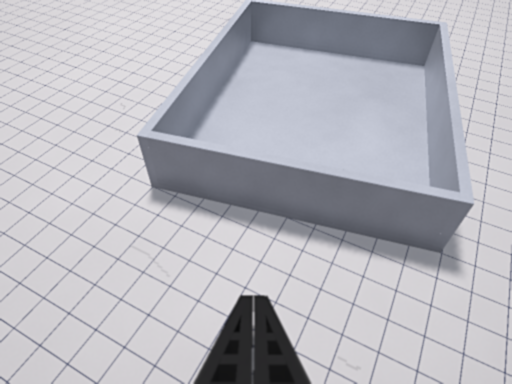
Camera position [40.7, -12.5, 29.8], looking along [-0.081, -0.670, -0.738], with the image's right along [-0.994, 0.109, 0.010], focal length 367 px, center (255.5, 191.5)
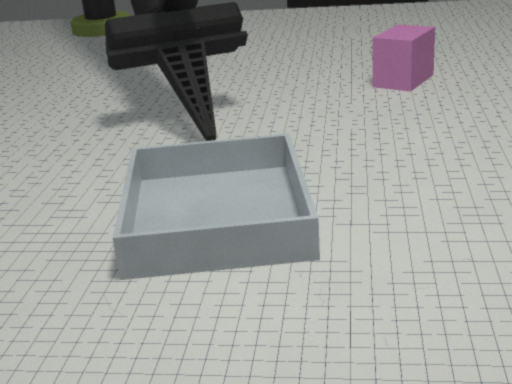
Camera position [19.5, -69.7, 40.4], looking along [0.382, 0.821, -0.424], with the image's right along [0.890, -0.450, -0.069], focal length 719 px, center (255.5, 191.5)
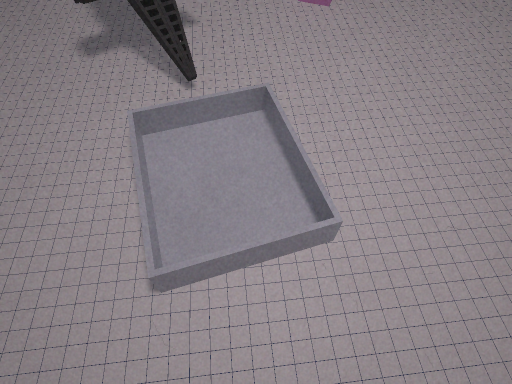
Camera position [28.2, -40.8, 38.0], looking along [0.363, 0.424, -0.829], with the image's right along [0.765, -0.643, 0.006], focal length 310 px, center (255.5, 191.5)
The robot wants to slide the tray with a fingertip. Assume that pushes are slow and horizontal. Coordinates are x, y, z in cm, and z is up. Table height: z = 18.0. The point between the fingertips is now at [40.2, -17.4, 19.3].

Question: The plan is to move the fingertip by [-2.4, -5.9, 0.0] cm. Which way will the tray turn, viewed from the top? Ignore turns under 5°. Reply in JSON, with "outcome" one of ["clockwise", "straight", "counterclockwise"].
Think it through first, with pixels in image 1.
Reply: The push goes from [253, 307] to [295, 166].
In image 1, it goes mostly up.
The center of mass is at [317, 102]. Projected to the push's height, it's at [319, 95].
The push's line passes through the center of mass.
Pushing up, through the center of mass, slides it with almost no turn.
Answer: {"outcome": "straight"}
